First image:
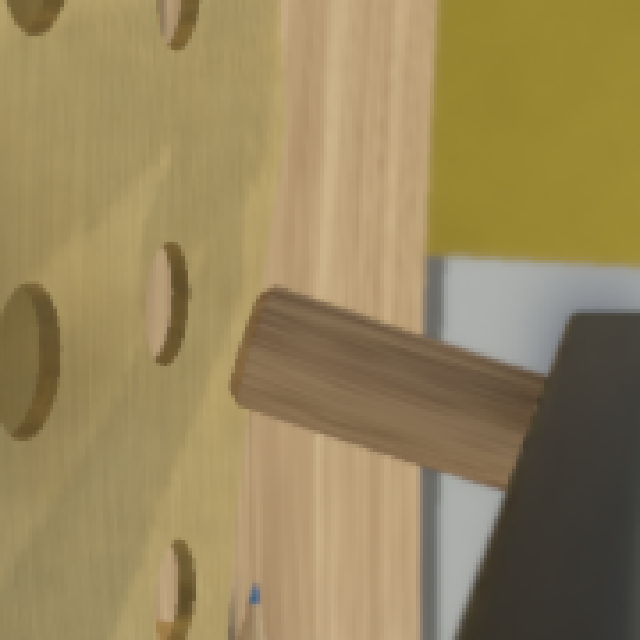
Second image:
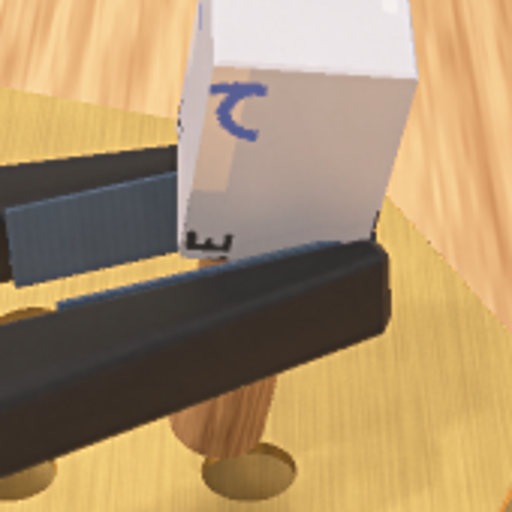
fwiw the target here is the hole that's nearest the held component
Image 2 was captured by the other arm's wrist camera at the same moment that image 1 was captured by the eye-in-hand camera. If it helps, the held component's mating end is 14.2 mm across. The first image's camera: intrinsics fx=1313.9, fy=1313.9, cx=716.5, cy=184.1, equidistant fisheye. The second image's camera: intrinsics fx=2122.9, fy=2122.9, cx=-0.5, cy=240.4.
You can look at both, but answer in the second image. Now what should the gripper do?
Tilt the held component's tail end 8.8° to the left and 16.9° away from the viewer, pivoting on its tip. Shift the held component 4.7 mm to the right and 2.6 mm away from the viewer. Then slide it straight in.
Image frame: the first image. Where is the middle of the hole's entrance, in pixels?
(168, 303)
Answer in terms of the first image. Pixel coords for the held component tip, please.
(245, 341)
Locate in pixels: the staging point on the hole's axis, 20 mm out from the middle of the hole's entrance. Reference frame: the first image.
(331, 316)
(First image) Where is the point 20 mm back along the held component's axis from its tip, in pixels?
(414, 398)
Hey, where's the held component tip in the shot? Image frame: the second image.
(215, 423)
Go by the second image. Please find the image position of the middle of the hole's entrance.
(248, 470)
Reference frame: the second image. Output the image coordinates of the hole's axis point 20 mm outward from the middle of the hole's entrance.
(245, 364)
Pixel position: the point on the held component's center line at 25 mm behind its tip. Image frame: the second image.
(238, 320)
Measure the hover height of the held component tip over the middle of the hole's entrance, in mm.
11.1
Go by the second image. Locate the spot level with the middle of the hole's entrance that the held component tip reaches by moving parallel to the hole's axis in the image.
(217, 482)
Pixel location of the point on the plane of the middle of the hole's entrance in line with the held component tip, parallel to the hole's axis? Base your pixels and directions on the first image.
(153, 333)
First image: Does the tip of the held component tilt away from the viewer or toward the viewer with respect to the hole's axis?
Toward
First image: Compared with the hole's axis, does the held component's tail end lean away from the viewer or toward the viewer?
Away
